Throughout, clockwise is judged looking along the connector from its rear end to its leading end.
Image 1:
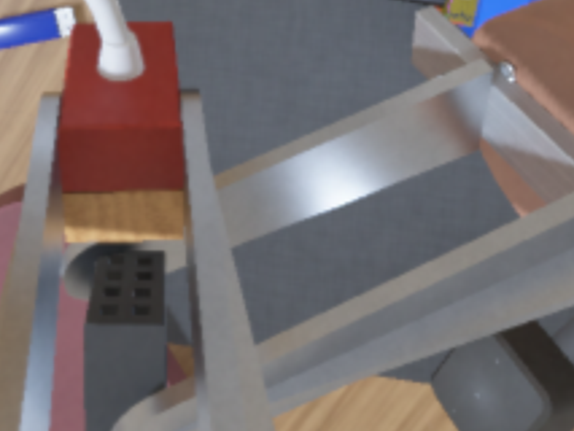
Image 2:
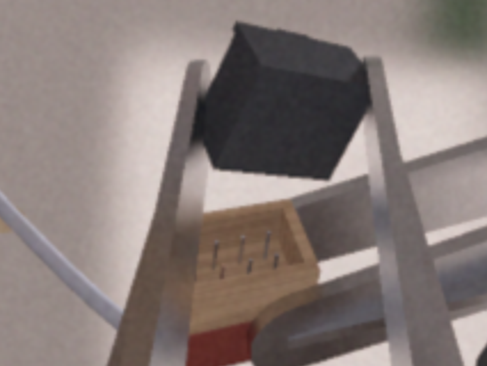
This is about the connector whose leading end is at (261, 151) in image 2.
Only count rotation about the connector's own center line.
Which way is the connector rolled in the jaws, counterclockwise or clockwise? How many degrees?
25 degrees counterclockwise
